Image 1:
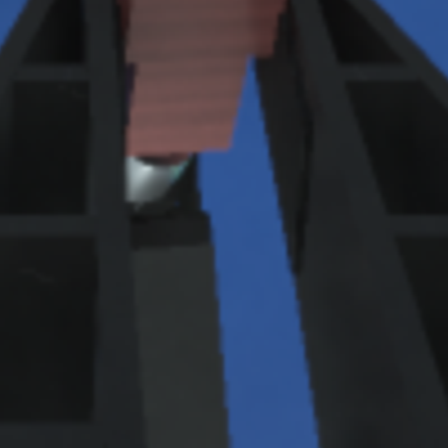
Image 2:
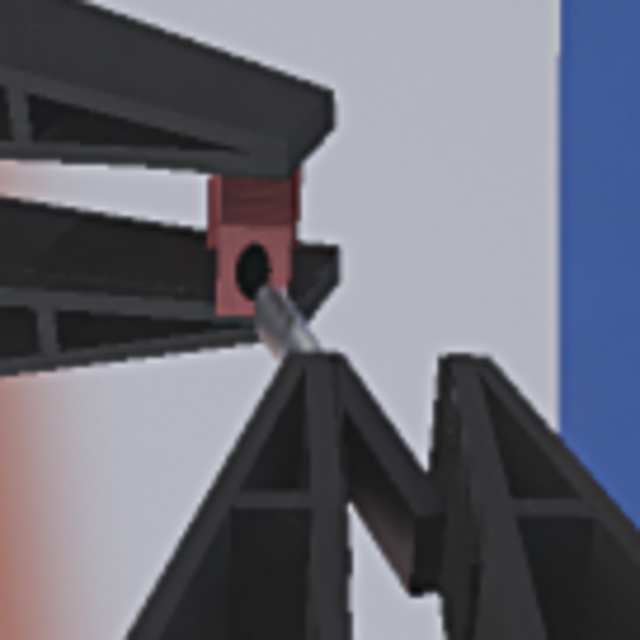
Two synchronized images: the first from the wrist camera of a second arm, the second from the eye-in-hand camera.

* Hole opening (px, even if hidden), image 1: (171, 121)
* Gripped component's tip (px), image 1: (161, 151)
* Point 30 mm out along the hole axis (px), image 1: (144, 277)
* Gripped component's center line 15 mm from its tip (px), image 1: (139, 186)
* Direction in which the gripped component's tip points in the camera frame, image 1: [0.10, -0.30, -0.95]
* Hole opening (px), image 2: (253, 272)
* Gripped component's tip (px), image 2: (269, 310)
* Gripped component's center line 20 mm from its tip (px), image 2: (343, 421)
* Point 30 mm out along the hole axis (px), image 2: (250, 434)
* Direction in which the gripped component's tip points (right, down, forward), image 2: [-0.28, -0.58, 0.76]
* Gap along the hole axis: 7.6 mm
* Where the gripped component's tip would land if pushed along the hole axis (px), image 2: (269, 272)
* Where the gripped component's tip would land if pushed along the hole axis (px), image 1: (168, 108)

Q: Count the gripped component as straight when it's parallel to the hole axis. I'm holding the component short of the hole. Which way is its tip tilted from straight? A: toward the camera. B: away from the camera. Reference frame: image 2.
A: A

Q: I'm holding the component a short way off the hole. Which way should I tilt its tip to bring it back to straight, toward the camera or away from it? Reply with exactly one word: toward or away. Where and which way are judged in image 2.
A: away

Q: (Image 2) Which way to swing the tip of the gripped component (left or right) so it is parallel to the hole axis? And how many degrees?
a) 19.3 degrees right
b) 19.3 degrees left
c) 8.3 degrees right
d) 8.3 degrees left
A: a

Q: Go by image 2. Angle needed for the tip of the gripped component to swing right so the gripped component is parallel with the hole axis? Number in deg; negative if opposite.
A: +19.3

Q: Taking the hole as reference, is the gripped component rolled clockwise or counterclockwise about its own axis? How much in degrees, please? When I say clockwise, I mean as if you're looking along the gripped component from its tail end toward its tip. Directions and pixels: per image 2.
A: 1.0 degrees counterclockwise

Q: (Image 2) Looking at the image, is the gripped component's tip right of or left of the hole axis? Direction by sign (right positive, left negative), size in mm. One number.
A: +1.6

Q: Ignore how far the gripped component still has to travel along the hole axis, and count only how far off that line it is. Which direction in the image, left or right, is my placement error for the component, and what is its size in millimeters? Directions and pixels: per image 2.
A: Right, 1.6 mm
